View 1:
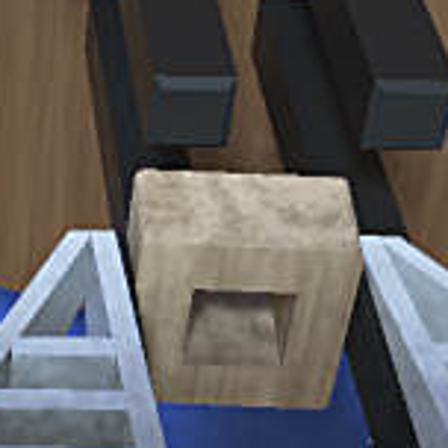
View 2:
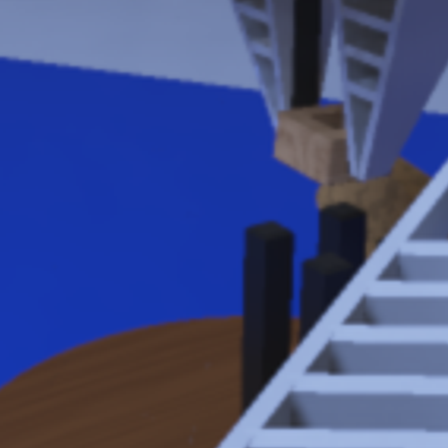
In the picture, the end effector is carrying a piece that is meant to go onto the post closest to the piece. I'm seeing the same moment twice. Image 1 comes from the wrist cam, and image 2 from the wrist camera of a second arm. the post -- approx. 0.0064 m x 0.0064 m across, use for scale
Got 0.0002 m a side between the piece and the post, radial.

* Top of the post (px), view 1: (192, 117)
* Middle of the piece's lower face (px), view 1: (227, 251)
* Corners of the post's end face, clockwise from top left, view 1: (163, 89), (228, 90), (220, 144), (156, 143)
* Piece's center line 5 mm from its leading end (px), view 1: (233, 299)
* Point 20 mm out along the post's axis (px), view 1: (228, 277)
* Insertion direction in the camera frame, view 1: [0.01, -0.63, 0.78]
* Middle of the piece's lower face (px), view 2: (332, 166)
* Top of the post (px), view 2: (328, 260)
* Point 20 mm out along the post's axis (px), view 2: (333, 147)
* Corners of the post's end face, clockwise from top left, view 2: (307, 258), (330, 252), (348, 262), (325, 268)
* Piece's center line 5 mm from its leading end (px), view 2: (336, 137)
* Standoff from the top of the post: 17 mm
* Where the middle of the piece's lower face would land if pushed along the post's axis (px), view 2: (328, 258)
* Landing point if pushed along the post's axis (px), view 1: (197, 121)
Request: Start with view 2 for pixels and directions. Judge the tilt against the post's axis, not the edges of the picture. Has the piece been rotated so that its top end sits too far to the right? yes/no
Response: yes
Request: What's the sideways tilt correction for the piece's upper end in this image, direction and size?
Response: Left, 4°
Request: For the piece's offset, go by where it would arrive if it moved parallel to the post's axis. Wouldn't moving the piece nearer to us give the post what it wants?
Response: Yes
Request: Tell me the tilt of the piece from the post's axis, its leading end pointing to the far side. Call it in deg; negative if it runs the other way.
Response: 0
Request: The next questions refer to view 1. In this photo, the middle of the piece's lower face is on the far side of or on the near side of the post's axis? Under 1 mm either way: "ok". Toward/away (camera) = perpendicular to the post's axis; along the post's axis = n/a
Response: ok
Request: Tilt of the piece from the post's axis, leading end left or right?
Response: Right
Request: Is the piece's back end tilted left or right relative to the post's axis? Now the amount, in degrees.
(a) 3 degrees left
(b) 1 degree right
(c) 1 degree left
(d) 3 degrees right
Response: a
